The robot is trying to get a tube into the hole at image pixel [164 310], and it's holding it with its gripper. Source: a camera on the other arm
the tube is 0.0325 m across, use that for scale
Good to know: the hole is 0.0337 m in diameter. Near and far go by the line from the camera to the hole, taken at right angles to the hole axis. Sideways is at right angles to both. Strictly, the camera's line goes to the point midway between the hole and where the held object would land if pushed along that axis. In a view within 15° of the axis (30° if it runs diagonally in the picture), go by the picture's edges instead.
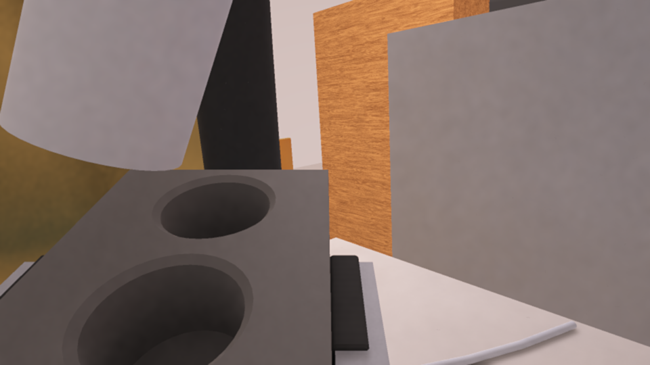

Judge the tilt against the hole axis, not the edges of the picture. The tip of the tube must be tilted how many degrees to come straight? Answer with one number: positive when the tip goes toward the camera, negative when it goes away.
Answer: -3.5°
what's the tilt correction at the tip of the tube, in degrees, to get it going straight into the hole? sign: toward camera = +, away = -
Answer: -3.5°
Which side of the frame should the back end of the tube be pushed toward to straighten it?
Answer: Left
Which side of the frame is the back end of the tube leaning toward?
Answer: Right
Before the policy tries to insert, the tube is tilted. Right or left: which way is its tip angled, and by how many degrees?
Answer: Left, 26.8 degrees
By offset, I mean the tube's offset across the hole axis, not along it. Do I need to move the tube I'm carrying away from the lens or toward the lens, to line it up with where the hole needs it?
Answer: I need to move it toward the lens.
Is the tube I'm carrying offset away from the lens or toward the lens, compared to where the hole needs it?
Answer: It's offset away from the lens.
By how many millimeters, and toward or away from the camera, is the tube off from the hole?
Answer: 18.4 mm away from the camera.
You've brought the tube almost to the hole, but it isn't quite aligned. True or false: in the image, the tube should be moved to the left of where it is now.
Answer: False
